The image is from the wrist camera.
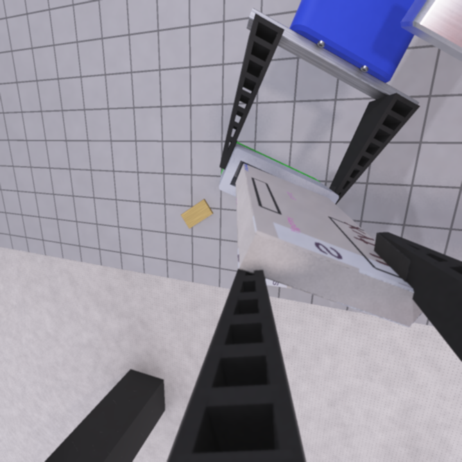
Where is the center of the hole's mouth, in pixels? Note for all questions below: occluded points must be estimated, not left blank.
(279, 192)
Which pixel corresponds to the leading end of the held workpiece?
(282, 190)
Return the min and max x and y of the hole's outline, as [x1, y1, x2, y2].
[229, 160, 327, 221]
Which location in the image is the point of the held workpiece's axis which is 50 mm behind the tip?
(297, 215)
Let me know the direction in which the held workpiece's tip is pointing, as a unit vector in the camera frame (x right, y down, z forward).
[0.01, -0.41, 0.91]
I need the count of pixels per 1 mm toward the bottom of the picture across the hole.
1.3
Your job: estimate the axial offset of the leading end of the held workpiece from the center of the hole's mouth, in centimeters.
0.03 cm
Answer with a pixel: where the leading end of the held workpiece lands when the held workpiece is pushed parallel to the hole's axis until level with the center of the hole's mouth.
(282, 190)
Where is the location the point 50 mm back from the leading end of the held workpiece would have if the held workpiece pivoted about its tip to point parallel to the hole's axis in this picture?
(298, 213)
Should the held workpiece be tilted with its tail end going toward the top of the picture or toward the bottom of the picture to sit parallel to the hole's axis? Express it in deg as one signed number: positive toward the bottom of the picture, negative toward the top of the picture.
-1
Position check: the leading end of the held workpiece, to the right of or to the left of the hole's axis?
right
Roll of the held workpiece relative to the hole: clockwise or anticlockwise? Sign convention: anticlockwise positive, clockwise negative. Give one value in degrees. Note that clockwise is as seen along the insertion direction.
2
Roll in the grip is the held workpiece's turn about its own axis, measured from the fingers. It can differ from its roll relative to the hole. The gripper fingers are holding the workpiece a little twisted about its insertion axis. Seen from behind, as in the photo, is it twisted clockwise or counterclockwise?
Clockwise
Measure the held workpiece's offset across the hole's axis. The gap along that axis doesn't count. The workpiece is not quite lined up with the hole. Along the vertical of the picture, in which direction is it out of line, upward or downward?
Upward
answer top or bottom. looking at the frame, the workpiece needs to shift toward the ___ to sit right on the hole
bottom
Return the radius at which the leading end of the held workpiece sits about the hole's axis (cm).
0.27 cm
